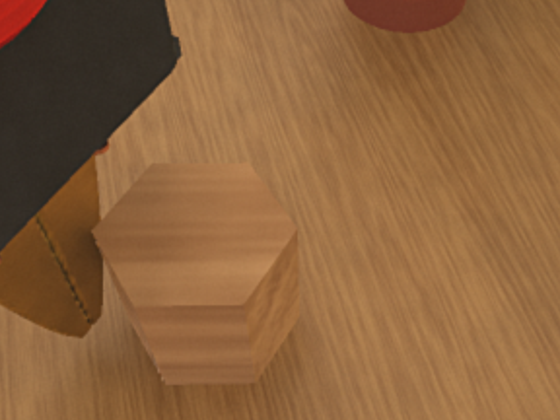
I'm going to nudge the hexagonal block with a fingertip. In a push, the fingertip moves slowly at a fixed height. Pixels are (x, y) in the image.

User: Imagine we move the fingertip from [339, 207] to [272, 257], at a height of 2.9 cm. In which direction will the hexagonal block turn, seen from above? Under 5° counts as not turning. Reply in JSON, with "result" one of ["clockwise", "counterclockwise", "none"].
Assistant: {"result": "clockwise"}

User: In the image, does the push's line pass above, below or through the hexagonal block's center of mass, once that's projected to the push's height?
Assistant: Below it

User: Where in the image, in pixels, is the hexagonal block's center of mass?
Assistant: [205, 277]

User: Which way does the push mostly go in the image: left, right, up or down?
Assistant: left
